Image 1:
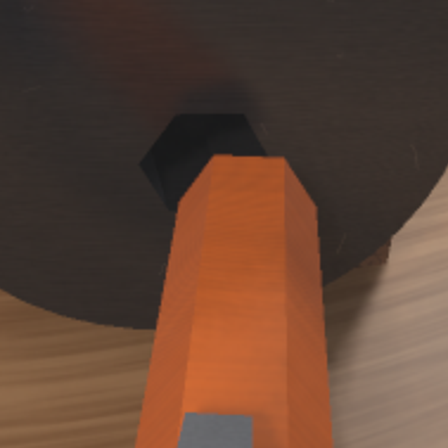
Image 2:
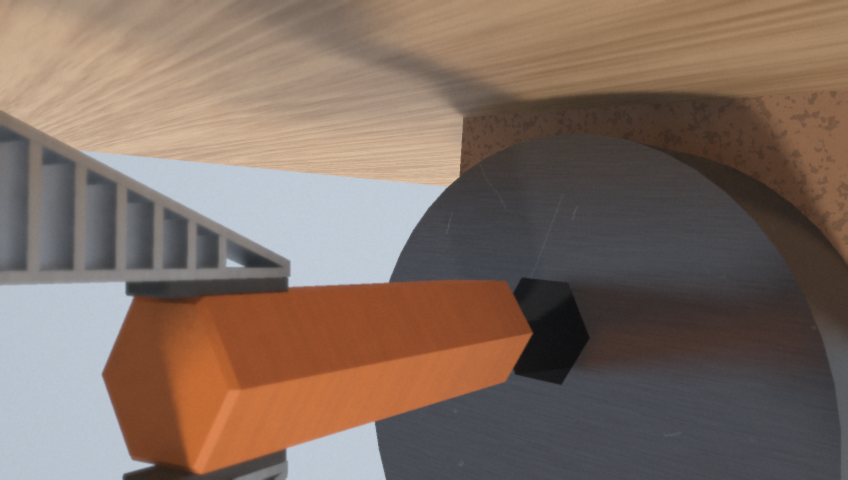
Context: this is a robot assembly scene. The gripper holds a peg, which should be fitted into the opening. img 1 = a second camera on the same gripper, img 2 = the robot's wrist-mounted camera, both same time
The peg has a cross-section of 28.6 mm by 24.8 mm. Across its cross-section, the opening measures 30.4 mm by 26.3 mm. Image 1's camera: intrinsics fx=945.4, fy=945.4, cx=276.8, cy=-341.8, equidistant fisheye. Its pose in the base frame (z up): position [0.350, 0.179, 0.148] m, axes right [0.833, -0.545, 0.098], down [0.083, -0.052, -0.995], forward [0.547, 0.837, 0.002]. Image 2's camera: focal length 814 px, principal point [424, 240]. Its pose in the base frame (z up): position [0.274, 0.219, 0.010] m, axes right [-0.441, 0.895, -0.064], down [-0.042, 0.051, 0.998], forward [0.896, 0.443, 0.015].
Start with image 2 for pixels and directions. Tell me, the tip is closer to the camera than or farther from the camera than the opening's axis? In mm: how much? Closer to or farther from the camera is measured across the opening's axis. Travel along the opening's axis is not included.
5.6 mm farther

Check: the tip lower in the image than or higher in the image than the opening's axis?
Higher

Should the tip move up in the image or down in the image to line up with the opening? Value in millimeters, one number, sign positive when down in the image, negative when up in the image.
1.1

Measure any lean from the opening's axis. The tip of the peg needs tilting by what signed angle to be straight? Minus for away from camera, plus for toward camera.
+14.8°

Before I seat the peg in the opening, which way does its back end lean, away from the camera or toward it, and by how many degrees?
Toward the camera, by 14.8 degrees.

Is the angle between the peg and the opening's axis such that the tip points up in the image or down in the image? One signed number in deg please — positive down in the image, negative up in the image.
-2.6

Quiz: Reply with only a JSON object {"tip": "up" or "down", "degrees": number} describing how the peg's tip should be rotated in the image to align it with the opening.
{"tip": "down", "degrees": 2.6}

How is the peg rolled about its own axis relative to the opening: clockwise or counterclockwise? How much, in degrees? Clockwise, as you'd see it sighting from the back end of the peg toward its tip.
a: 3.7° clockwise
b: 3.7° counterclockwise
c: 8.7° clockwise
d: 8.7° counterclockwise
b

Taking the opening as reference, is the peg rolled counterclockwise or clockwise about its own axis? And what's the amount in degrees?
3.7° counterclockwise
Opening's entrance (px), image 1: [205, 163]
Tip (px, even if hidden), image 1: [247, 202]
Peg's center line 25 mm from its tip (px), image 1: [244, 270]
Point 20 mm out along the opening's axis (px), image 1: [224, 210]
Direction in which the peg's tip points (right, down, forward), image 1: [0.00, 0.00, 1.00]
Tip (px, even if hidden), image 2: [481, 329]
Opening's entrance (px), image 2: [541, 329]
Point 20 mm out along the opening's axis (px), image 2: [490, 333]
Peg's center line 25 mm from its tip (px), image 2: [432, 337]
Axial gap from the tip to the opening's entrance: 17.0 mm
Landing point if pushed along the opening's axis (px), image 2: [523, 326]
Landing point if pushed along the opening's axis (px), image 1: [230, 163]

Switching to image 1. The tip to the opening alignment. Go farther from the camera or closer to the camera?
Closer

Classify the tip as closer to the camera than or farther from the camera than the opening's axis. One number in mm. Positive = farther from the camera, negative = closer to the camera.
2.3
